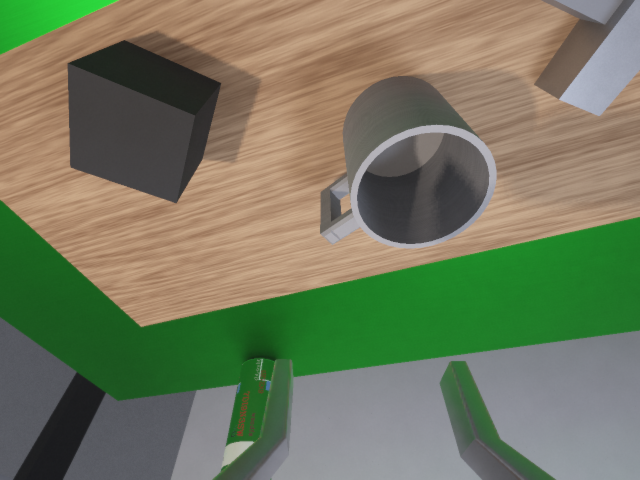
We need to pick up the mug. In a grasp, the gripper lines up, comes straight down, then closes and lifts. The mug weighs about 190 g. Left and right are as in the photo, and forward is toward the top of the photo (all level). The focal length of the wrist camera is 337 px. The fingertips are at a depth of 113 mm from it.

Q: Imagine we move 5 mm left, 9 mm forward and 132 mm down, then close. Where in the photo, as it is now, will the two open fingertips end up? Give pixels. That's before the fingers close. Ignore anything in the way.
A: [298, 164] and [380, 165]

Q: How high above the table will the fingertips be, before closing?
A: 44 mm

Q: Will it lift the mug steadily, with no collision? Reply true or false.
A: true

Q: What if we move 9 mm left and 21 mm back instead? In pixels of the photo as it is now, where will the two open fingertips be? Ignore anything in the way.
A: [272, 401] and [407, 402]

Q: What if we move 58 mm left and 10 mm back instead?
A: [130, 384] and [273, 386]

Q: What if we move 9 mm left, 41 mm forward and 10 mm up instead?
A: [243, 320] and [460, 322]

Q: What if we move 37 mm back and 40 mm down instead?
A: [301, 334] and [404, 335]

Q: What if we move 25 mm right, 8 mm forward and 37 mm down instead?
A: [359, 276] and [485, 277]

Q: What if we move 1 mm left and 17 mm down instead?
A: [292, 329] and [428, 331]

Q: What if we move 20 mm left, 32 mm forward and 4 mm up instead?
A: [212, 322] and [402, 324]
